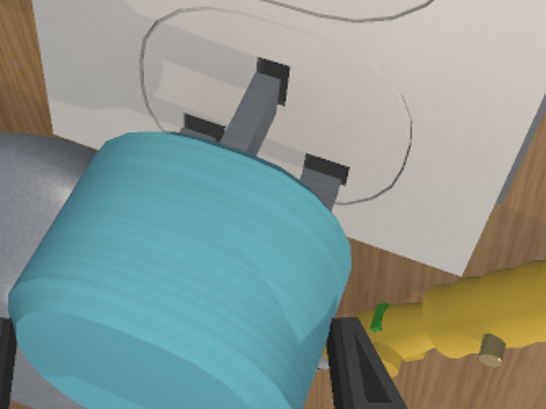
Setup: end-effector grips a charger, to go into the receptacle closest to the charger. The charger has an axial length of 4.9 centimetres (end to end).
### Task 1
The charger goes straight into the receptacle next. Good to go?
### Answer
Yes. It's lined up and straight, so push it straight in.

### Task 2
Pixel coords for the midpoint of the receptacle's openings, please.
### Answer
(268, 113)

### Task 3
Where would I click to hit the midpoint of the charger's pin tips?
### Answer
(263, 122)

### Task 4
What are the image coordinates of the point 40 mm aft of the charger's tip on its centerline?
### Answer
(164, 330)

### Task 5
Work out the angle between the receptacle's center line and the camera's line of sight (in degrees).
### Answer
51°

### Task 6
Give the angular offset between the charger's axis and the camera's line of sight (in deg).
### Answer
51°

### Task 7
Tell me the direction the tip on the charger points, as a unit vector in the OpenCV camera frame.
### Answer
[0.40, -0.69, 0.60]

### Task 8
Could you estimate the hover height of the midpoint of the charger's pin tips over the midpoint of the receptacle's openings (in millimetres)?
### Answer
2.1 mm

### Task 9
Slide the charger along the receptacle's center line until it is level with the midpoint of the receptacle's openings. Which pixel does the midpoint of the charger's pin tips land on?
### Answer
(268, 112)

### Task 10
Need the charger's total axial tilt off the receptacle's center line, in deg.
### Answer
0°
